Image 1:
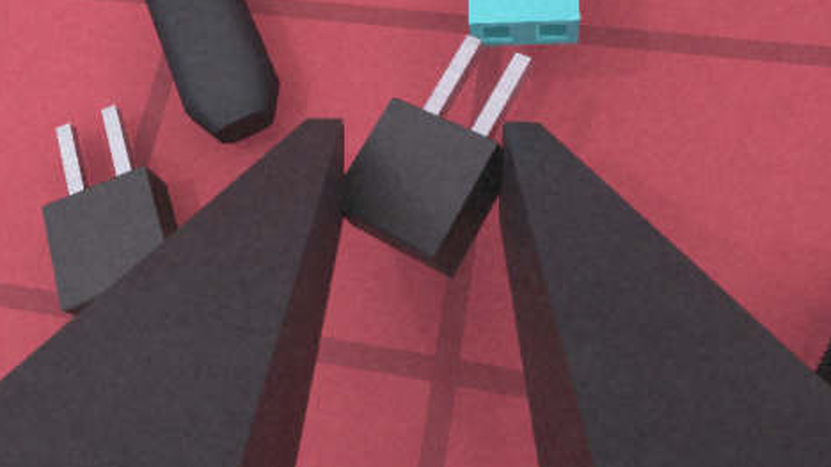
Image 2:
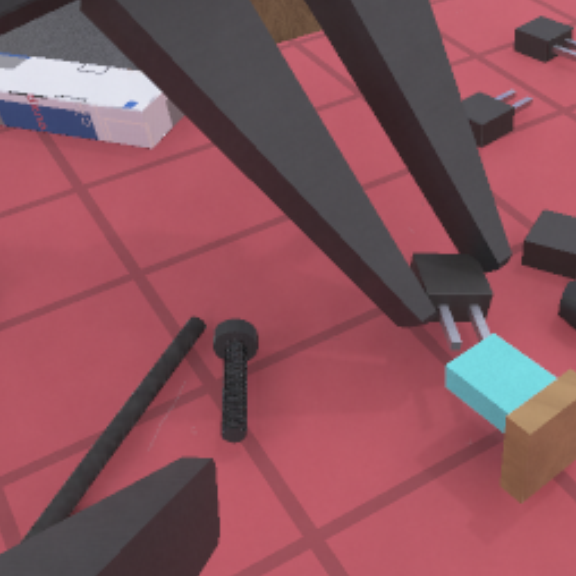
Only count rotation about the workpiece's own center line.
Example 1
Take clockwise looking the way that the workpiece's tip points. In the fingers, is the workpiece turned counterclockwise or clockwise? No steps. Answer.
counterclockwise

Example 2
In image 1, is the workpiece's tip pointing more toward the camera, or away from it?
away

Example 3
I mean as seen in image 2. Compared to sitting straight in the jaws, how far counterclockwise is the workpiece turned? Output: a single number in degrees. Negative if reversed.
-20

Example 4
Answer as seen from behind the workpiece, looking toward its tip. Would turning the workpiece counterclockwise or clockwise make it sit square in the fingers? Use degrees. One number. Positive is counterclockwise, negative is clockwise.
-20
